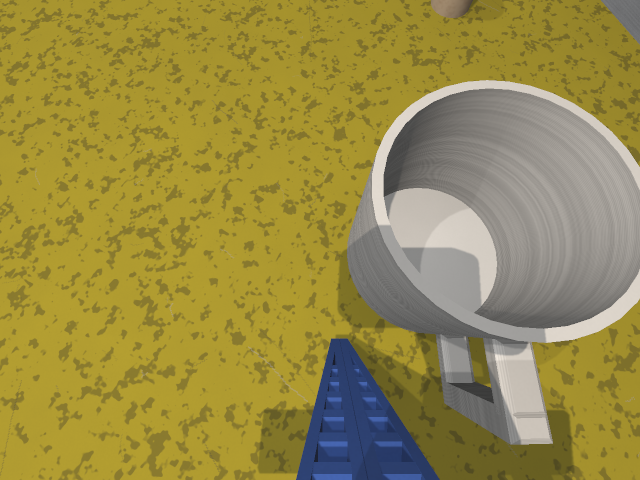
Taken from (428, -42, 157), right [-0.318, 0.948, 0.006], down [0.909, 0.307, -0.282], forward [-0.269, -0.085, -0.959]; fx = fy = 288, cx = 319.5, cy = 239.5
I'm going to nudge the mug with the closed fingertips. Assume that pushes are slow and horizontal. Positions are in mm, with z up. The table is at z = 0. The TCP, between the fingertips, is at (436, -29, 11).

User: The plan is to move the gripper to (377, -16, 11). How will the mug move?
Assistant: It slides, and turns clockwise by about 25° (seen from above).

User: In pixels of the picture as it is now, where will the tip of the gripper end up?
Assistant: (396, 244)

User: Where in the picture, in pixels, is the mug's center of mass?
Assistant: (448, 249)

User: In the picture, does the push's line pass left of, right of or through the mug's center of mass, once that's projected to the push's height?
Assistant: Left of it

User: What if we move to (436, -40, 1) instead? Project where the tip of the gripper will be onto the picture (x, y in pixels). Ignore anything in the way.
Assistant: (317, 339)

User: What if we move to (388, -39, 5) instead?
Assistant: (346, 253)
